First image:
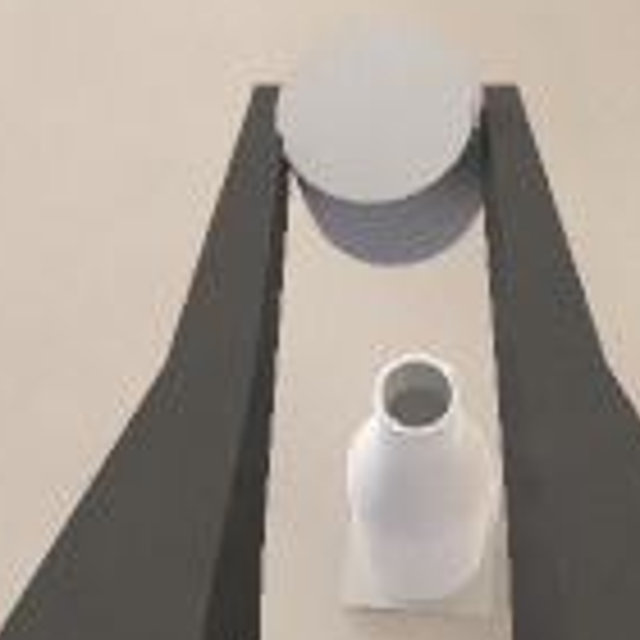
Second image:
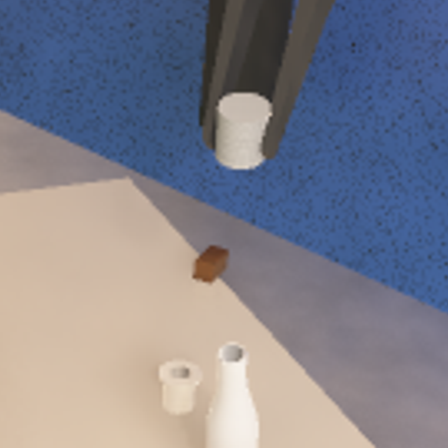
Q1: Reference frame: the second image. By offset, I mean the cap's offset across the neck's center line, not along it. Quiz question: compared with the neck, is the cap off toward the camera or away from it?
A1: Away from it
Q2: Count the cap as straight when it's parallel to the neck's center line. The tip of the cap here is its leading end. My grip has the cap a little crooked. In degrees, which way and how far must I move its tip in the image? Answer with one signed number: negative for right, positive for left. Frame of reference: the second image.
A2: -5°
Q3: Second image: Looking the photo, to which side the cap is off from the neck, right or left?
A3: Right
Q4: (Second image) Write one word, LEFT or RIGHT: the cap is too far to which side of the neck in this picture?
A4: RIGHT
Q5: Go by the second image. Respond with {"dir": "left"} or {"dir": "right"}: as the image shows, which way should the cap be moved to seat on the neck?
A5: {"dir": "left"}
